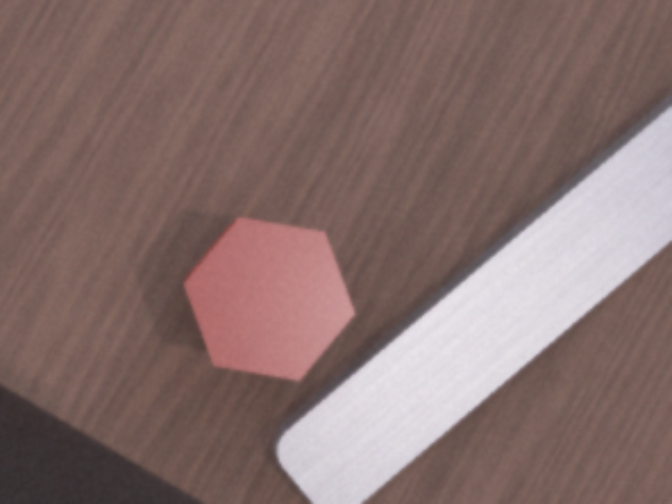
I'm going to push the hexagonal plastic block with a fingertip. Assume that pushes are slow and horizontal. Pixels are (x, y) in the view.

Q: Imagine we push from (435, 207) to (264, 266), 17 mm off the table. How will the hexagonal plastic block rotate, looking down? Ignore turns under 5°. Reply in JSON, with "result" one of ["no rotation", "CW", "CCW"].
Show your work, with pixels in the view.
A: In the view, it goes mostly left.
The center of mass is at (262, 295).
The push's line passes above the center of mass.
Pushing left, above the center of mass, turns it counterclockwise.
Answer: {"result": "CCW"}
